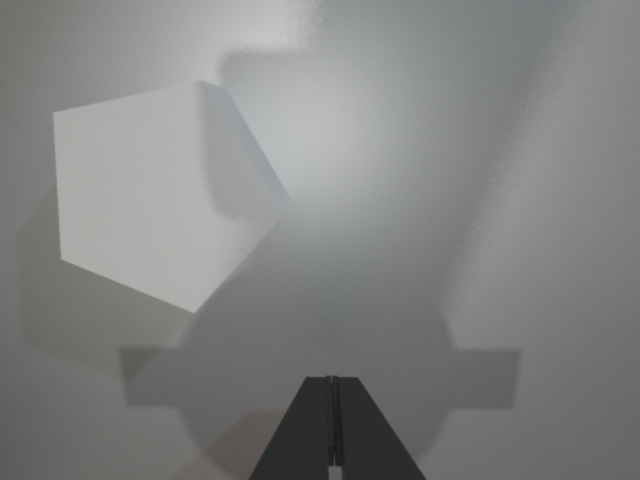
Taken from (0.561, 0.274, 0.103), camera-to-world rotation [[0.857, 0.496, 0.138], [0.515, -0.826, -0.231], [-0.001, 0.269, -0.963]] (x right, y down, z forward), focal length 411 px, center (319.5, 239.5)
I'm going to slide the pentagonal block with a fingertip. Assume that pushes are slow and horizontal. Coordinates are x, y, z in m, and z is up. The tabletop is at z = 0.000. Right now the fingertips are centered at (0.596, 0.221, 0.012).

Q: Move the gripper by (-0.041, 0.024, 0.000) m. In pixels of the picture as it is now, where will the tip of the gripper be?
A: (233, 222)

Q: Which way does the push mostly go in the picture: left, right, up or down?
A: up

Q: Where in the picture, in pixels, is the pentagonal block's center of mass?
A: (176, 193)

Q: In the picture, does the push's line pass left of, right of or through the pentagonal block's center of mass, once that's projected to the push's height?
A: Right of it

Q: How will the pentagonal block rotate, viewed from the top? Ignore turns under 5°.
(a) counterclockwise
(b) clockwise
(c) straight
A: a

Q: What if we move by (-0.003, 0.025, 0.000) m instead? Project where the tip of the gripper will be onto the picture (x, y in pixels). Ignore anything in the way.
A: (377, 299)
